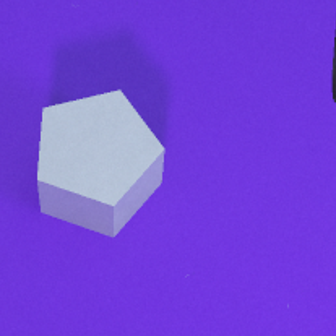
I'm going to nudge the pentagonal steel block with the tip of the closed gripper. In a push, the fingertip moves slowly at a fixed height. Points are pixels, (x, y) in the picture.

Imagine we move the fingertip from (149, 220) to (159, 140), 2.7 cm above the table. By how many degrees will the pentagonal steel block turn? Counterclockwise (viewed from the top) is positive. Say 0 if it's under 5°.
24
